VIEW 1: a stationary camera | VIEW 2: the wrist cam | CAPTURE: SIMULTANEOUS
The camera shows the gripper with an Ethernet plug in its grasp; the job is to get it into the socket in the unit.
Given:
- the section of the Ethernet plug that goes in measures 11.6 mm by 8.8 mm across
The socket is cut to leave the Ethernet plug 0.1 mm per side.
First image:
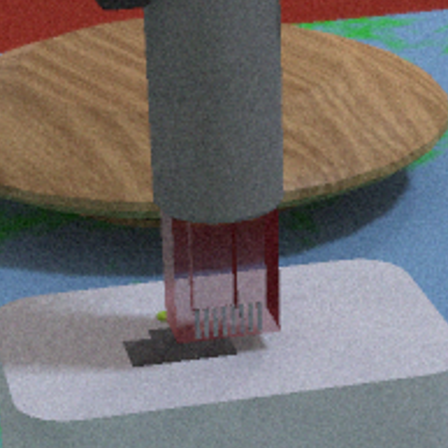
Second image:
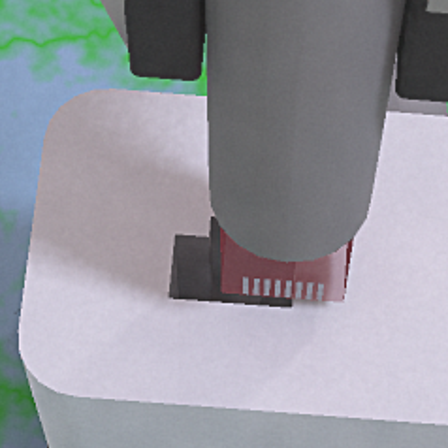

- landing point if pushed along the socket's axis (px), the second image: (283, 276)

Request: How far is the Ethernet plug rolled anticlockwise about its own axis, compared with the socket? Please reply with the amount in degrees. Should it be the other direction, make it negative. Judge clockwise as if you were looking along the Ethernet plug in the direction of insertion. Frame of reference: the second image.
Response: 0
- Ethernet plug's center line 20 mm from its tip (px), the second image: (292, 161)
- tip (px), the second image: (284, 267)
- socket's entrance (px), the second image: (233, 270)
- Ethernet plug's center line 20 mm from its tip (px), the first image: (216, 156)
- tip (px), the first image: (222, 326)
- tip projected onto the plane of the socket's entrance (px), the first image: (223, 343)
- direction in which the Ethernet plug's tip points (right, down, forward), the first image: [0.02, 0.89, 0.46]

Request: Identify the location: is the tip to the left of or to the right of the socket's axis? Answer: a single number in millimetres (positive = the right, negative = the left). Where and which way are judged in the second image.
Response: 4.9

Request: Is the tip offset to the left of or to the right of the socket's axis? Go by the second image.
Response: right
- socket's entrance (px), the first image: (180, 347)
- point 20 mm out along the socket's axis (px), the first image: (172, 178)

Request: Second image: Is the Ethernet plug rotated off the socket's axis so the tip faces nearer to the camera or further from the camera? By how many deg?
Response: 0°
